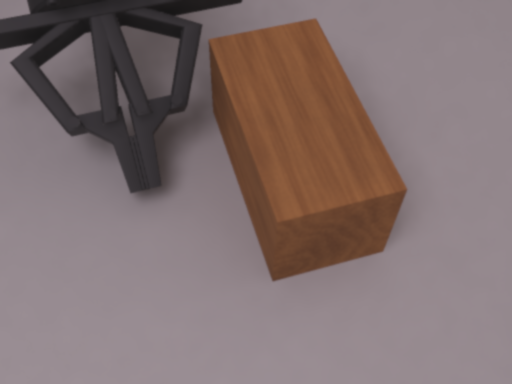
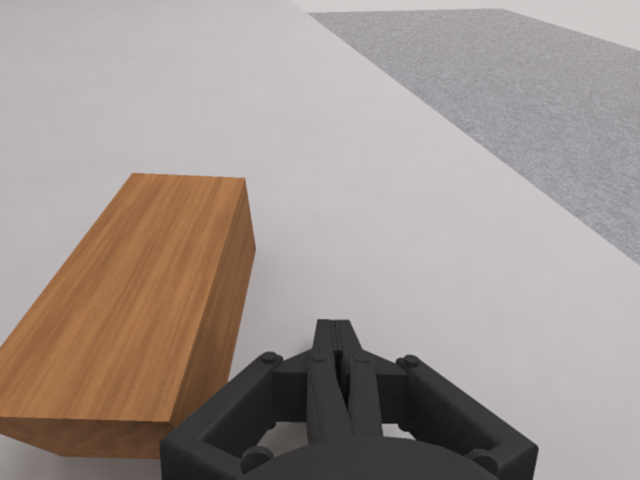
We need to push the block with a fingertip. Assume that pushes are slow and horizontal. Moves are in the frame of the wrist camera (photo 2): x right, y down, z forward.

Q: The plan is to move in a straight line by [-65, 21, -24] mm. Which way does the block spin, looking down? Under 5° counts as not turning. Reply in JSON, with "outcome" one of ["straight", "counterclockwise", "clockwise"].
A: {"outcome": "clockwise"}

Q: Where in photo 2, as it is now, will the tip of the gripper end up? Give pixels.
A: [142, 422]

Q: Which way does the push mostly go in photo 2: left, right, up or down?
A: left

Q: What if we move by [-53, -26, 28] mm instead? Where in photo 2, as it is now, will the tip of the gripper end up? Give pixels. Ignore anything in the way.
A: [223, 269]

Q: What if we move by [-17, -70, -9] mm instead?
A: [290, 162]

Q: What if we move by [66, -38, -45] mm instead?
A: [584, 248]

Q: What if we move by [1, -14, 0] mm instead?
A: [334, 304]
